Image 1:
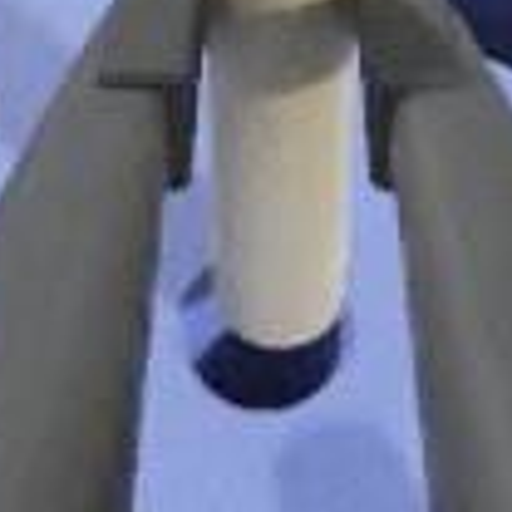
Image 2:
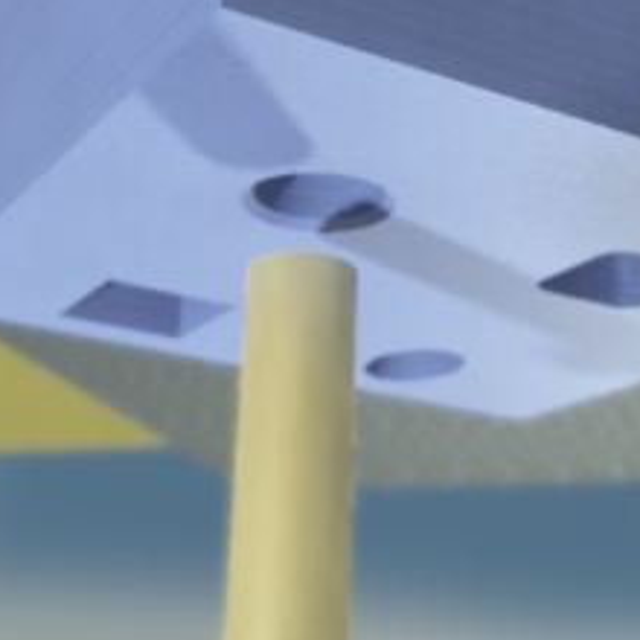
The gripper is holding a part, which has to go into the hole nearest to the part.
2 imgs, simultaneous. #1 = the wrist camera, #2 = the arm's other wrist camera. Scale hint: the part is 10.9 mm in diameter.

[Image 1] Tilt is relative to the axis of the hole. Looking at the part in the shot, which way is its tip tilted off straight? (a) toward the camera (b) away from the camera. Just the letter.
b
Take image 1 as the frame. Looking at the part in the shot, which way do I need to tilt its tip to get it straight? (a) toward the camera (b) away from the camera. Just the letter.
a
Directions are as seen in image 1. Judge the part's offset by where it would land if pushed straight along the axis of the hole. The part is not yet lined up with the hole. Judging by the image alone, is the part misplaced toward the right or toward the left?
Toward the right
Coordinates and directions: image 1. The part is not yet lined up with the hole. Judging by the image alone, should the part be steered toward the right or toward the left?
Toward the left
